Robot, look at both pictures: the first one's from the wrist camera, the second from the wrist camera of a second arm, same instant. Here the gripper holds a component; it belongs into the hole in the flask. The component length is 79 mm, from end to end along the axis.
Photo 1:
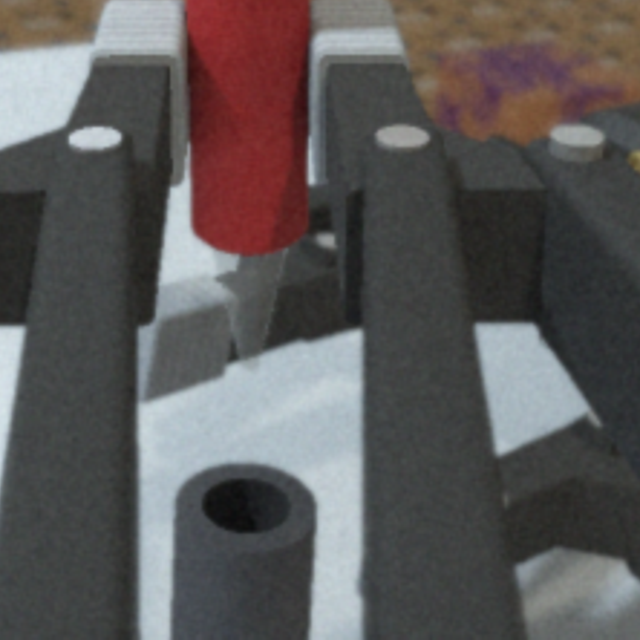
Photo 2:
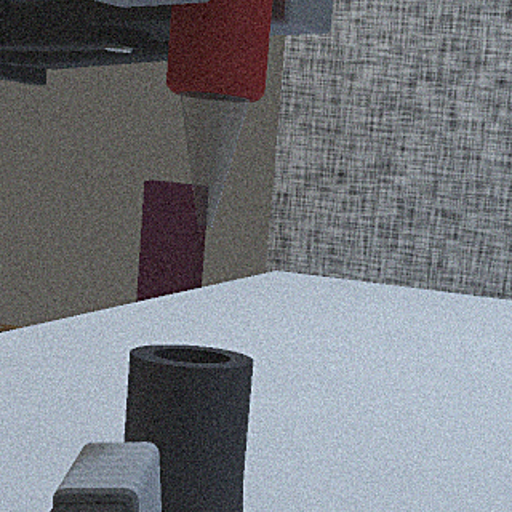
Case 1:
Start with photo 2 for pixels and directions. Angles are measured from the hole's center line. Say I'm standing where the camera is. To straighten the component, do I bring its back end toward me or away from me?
Toward

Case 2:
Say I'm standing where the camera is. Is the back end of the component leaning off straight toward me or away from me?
Away
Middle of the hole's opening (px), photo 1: (246, 505)
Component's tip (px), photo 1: (250, 366)
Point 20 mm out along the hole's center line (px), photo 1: (253, 359)
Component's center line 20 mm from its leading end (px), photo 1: (249, 216)
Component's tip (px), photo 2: (204, 225)
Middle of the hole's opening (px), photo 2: (192, 355)
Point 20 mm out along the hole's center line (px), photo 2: (202, 217)
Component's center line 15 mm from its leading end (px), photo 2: (213, 118)
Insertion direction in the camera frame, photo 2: [-0.10, 0.98, 0.18]
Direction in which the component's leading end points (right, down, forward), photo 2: [-0.09, 0.99, 0.12]
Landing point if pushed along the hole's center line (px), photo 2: (194, 355)
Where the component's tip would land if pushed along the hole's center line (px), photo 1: (243, 503)
